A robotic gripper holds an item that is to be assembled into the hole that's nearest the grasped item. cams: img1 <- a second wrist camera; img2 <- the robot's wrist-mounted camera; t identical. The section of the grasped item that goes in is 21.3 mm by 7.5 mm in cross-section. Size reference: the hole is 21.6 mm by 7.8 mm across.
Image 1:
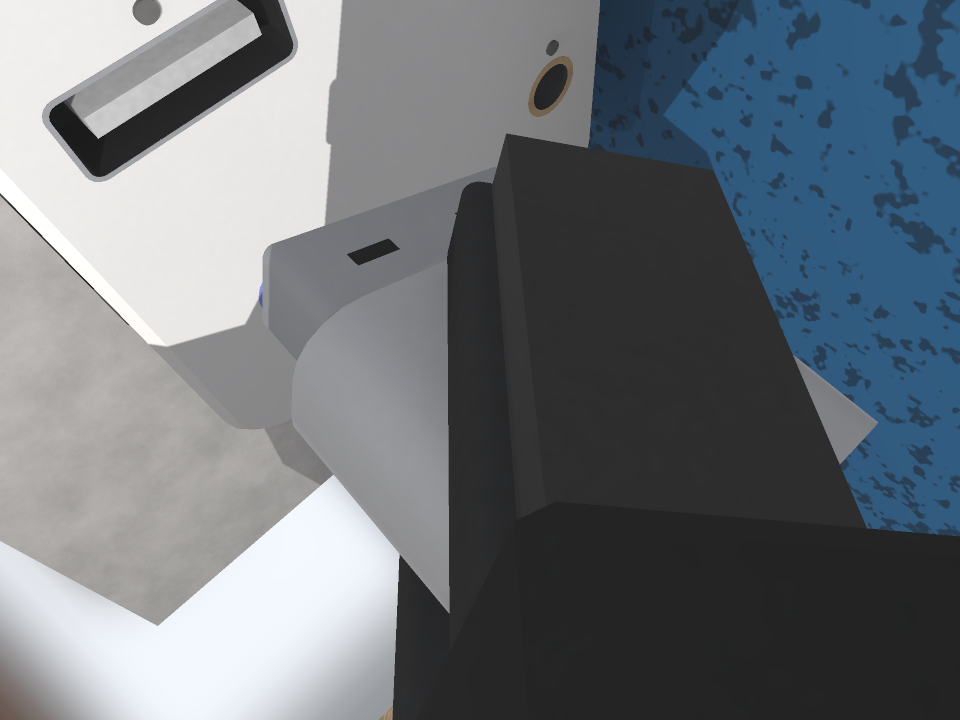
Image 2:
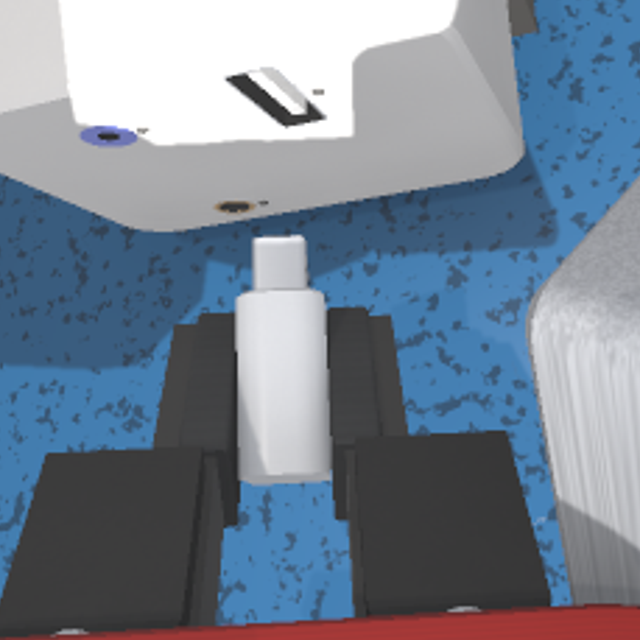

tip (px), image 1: (387, 239)
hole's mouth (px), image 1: (182, 79)
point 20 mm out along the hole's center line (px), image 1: (322, 206)
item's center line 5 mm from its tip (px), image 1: (429, 279)
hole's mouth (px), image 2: (278, 99)
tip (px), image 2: (282, 256)
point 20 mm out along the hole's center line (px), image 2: (283, 220)
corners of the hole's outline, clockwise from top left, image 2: (223, 77), (271, 66), (327, 118), (284, 127)
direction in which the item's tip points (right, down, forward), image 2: [-0.05, -0.95, 0.30]
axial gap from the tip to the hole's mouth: 2.50 cm
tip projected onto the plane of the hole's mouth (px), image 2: (276, 105)
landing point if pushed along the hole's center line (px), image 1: (206, 80)
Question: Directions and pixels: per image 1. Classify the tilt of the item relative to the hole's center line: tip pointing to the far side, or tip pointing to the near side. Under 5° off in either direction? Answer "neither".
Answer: neither
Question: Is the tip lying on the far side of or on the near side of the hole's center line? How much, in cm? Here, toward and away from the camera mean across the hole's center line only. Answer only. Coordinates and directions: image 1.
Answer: far side, 0.19 cm
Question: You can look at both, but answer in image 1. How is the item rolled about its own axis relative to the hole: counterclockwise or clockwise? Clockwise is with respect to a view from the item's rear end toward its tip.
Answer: clockwise
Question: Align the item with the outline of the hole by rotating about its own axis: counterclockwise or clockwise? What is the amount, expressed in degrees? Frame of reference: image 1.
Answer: counterclockwise, 22.1°
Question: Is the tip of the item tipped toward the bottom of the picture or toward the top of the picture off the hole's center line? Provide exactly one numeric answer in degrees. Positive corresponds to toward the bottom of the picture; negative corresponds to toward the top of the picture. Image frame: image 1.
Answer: -1.5
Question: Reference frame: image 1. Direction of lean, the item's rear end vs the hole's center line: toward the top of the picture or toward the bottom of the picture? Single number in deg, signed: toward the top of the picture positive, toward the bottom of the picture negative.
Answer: -1.5
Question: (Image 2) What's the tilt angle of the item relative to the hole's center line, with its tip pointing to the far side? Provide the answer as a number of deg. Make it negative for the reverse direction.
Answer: 1.5
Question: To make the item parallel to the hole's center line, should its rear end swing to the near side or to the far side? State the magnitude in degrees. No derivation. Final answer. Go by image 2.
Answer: far side, 1.5°
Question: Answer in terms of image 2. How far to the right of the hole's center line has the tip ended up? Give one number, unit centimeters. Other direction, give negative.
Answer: -0.05
